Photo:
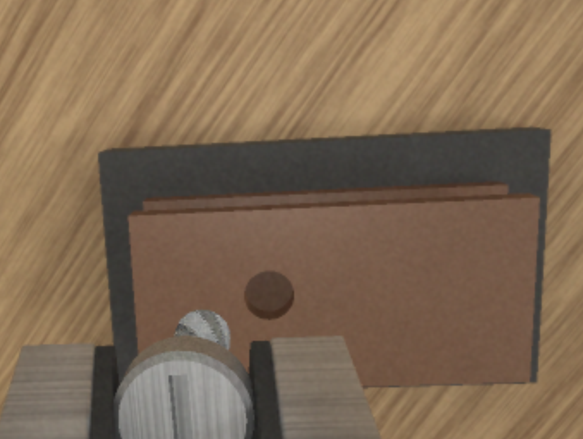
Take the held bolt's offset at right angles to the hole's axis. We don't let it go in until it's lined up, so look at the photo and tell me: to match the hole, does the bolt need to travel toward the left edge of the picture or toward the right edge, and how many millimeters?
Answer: Toward the right edge, 10 mm
